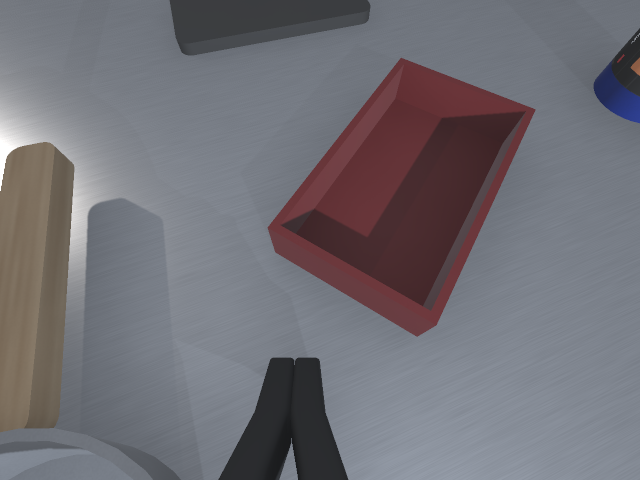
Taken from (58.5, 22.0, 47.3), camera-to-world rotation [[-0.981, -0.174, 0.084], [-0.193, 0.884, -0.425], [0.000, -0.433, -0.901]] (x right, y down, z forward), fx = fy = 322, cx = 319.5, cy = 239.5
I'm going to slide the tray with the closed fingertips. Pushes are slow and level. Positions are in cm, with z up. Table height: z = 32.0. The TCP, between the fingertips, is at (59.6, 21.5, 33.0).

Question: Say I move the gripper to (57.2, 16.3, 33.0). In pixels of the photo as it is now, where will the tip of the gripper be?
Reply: (369, 267)

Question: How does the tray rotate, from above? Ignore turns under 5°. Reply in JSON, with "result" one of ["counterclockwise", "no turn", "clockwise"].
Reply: {"result": "no turn"}

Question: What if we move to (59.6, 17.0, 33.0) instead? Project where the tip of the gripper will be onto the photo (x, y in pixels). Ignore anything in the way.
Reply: (317, 272)

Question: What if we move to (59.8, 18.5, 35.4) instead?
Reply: (302, 288)

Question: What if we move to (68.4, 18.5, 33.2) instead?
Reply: (125, 266)
